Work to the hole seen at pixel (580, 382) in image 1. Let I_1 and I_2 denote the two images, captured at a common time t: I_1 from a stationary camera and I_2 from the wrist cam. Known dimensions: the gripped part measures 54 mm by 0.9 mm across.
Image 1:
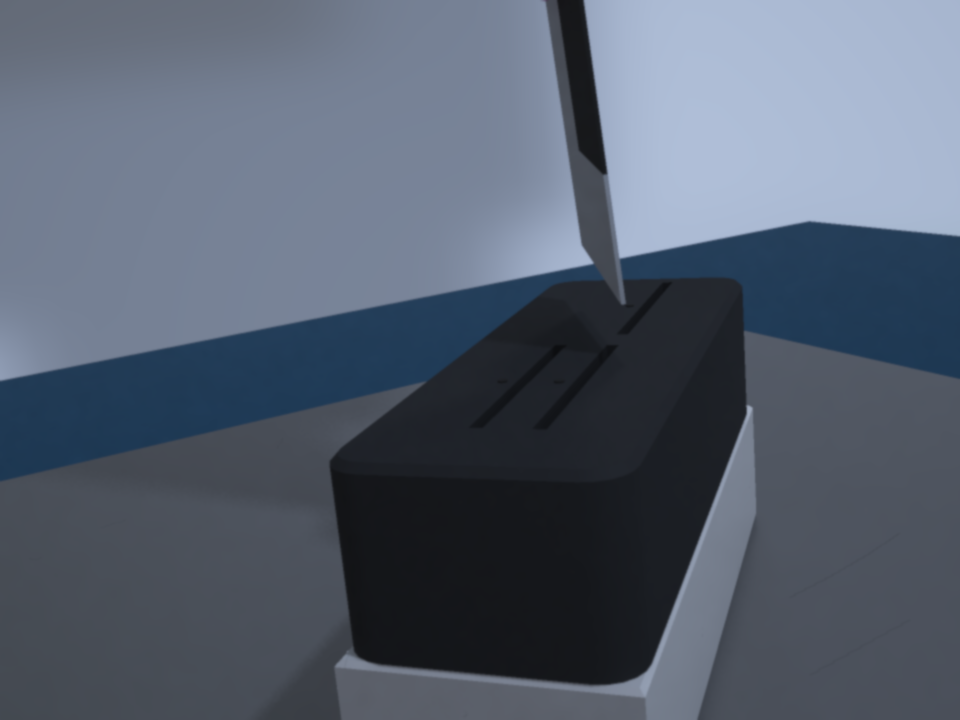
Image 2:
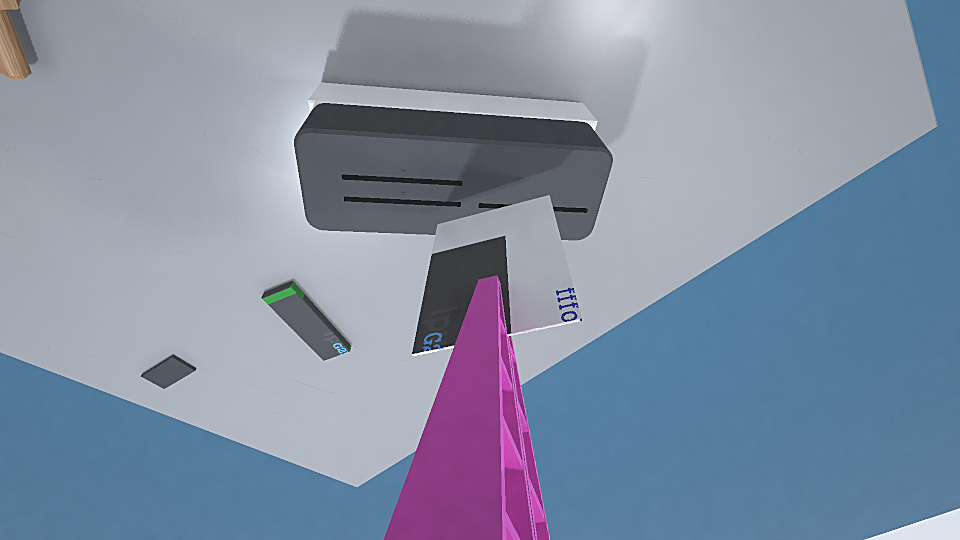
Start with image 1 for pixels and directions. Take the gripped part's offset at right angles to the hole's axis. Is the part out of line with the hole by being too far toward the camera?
No

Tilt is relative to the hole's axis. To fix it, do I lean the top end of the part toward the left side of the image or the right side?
Right side

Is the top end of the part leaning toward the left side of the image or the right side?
Left side

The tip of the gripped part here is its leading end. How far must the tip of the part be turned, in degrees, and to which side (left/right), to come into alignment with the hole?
4 degrees, left

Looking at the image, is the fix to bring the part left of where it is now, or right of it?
The fix is to bring it left.

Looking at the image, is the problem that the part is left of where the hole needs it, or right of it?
It's right of it.

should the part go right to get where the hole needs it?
no

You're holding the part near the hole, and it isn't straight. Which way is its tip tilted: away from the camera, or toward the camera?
away

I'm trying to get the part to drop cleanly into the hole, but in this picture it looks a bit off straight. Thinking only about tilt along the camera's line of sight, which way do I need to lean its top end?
Away from the camera

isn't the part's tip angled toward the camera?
no
